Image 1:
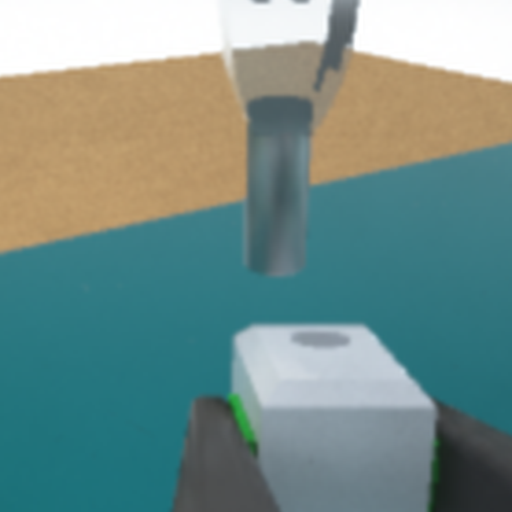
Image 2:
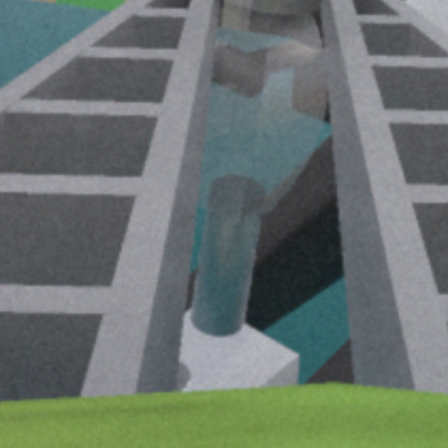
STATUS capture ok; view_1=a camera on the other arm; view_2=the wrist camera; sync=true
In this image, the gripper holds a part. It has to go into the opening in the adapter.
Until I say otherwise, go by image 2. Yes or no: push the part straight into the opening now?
No. Tilt the part's tail end 7° left and 5° to the near side, pivoting on its tip. Move the part 7 mm left and 2 mm to the far side. Then guide it straight in.
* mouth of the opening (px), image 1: (319, 337)
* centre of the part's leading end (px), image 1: (274, 265)
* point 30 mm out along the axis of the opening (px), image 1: (332, 102)
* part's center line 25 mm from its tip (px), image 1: (281, 60)
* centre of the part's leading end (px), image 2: (216, 321)
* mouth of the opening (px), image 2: (162, 375)
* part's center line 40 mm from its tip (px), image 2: (261, 48)
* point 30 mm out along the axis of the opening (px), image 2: (163, 189)
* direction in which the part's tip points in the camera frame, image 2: [-0.16, 0.96, 0.22]
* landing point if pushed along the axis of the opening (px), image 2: (215, 384)
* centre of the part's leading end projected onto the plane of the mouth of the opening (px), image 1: (271, 346)
